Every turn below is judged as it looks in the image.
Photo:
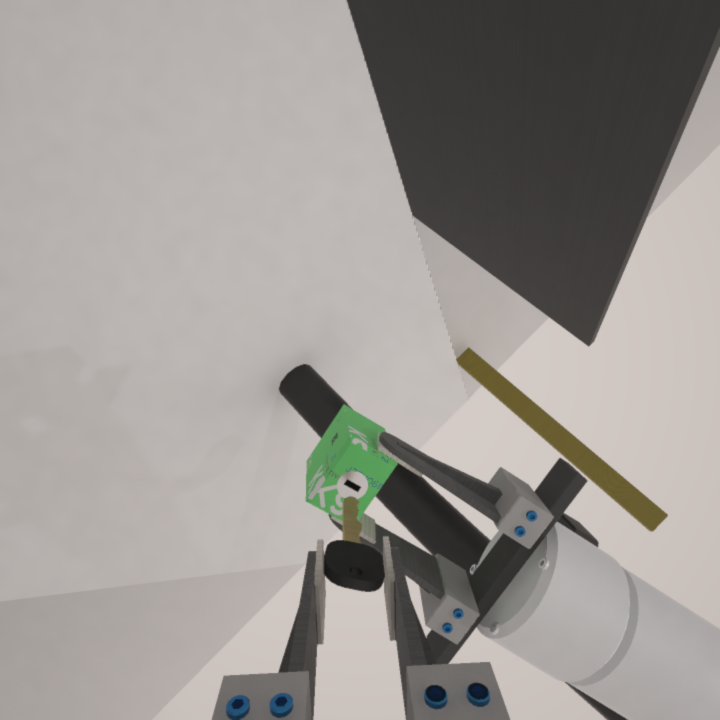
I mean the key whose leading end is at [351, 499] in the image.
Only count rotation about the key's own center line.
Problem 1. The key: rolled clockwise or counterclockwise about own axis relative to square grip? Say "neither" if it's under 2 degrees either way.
clockwise
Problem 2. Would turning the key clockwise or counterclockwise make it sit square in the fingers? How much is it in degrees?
16.1 degrees counterclockwise
